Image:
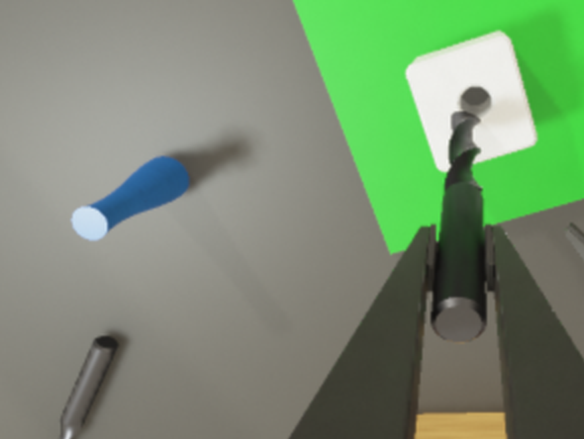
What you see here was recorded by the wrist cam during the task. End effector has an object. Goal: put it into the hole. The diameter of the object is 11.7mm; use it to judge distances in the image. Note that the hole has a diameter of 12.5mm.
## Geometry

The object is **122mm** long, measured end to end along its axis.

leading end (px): (465, 118)
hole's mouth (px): (476, 102)
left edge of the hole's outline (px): (459, 102)
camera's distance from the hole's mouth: 23.1 cm
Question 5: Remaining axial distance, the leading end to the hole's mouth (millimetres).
Can't tell exactly from nearly end-on: about 0 to 8 mm. A look from the side would help.
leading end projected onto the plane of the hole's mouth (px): (465, 117)
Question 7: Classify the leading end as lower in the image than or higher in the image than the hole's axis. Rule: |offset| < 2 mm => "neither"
lower
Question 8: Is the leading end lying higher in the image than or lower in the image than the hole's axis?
lower
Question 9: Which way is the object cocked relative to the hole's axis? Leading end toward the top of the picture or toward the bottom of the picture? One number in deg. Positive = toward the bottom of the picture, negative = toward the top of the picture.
-9
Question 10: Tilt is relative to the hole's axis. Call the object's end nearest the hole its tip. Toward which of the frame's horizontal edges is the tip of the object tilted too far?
Toward the top edge
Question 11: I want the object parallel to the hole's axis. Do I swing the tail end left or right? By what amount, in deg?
0°
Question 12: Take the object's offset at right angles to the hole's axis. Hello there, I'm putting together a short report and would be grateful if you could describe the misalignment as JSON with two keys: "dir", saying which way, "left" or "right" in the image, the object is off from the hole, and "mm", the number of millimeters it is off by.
{"dir": "left", "mm": 4}
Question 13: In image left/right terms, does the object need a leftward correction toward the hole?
No
